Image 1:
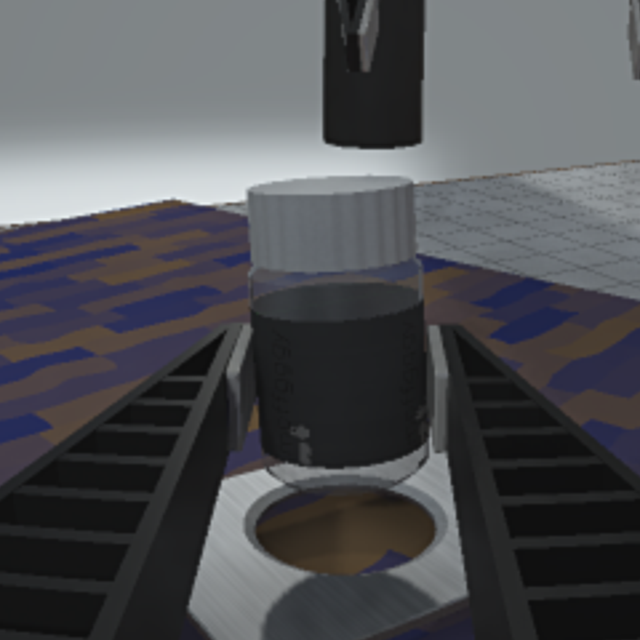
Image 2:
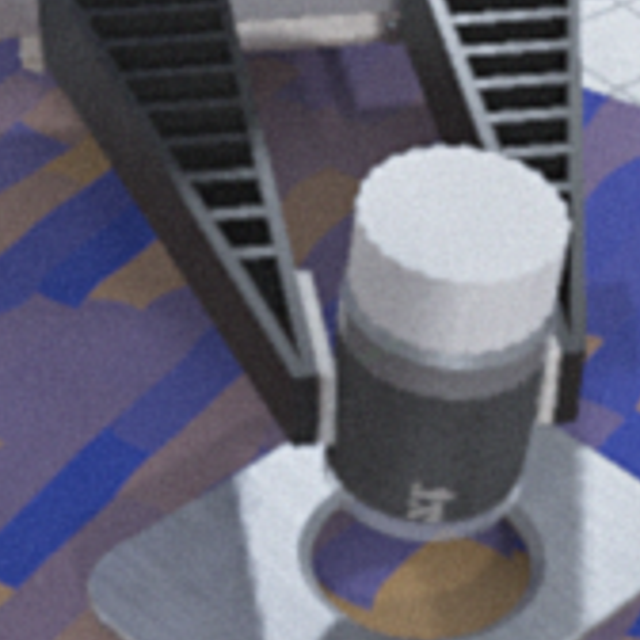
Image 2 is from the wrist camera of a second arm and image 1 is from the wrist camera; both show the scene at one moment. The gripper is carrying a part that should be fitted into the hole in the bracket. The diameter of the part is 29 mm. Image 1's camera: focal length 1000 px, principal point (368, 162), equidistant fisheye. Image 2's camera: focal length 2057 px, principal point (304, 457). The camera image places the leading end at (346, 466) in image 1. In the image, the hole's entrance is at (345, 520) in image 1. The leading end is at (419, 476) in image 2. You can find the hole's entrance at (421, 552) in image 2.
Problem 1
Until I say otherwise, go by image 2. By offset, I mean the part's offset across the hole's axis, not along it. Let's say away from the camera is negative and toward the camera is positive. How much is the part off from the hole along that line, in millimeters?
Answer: -2.8 mm
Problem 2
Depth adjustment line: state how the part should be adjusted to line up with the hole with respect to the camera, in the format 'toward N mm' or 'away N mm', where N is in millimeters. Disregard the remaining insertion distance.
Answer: toward 2.8 mm
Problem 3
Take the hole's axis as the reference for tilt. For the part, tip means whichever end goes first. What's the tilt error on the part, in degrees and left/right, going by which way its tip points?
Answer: 4° left
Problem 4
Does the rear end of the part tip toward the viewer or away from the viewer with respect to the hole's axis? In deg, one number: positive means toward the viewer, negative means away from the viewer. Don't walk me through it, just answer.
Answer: 4
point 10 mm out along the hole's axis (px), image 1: (345, 472)
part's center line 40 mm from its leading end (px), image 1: (333, 241)
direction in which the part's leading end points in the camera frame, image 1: [0.05, 0.99, 0.09]
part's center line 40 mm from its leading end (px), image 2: (453, 268)
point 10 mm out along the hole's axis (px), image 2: (424, 503)
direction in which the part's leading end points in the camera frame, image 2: [-0.07, 0.69, 0.72]
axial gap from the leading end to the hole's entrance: 12.8 mm
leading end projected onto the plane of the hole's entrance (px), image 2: (415, 539)
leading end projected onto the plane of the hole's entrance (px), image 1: (347, 529)
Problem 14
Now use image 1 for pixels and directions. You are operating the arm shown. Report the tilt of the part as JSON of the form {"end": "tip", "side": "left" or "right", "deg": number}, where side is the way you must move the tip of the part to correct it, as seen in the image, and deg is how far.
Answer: {"end": "tip", "side": "left", "deg": 3}
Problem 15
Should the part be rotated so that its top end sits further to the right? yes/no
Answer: yes
